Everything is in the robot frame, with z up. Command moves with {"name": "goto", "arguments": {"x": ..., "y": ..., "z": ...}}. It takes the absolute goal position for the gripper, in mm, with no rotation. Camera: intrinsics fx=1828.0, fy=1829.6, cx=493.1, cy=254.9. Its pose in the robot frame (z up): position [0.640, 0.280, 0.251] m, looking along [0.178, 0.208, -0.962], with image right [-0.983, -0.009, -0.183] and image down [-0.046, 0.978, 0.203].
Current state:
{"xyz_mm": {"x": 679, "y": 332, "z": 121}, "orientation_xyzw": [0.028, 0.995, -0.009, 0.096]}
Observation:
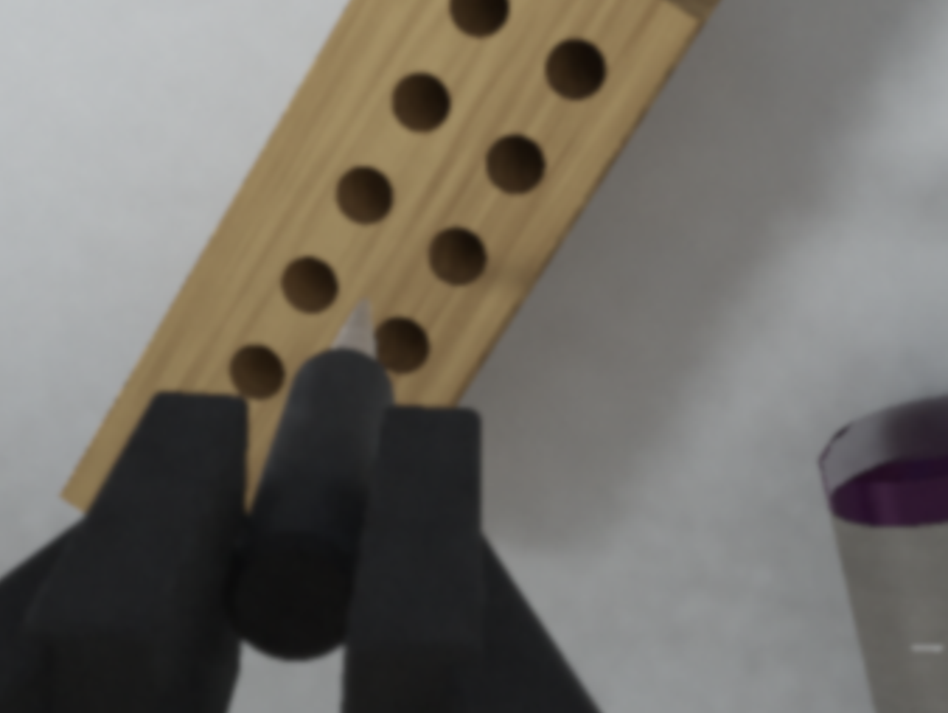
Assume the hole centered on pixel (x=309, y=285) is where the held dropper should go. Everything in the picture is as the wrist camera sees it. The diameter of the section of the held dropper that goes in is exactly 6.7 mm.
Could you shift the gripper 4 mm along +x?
{"name": "goto", "arguments": {"x": 683, "y": 332, "z": 121}}

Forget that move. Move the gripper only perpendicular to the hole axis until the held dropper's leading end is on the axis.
{"name": "goto", "arguments": {"x": 689, "y": 333, "z": 121}}
